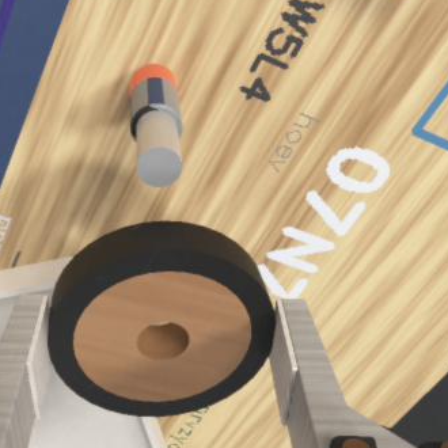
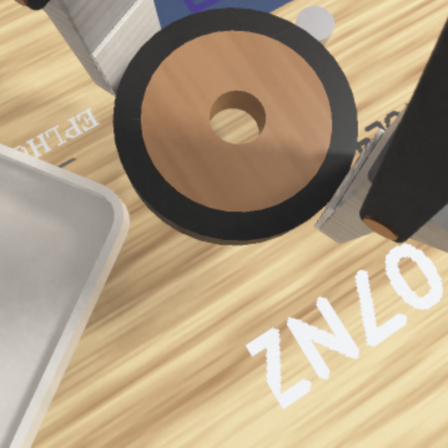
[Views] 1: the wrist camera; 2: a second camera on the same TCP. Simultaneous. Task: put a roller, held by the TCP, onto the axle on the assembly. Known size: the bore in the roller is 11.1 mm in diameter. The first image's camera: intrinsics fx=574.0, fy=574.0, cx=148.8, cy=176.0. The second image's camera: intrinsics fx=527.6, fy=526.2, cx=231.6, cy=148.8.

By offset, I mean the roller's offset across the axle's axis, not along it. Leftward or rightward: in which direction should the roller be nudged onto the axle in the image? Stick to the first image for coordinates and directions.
Rightward
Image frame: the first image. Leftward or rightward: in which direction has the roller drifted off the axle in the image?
Leftward
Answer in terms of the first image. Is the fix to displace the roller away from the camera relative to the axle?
No
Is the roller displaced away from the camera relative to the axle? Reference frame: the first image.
Yes
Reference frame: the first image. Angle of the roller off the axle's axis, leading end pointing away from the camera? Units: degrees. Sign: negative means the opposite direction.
0.7
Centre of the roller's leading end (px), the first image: (158, 306)
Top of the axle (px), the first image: (159, 167)
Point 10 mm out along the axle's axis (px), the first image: (161, 194)
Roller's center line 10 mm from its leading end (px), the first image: (162, 339)
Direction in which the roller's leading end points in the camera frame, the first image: [-0.07, -0.50, 0.86]
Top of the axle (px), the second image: (315, 22)
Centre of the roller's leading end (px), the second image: (233, 132)
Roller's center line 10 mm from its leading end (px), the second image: (237, 117)
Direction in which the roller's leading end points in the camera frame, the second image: [-0.08, 0.27, 0.96]
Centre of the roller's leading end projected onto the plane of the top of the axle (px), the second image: (232, 136)
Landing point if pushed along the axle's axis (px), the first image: (158, 298)
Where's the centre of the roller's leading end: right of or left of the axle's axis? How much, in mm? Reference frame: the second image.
11.4 mm left
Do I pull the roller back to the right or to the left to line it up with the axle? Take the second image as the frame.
right
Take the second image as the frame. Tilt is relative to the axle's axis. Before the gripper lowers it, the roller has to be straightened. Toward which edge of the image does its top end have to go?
Left
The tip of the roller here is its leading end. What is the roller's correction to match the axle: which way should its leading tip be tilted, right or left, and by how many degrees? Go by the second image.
Right, 3.0 degrees
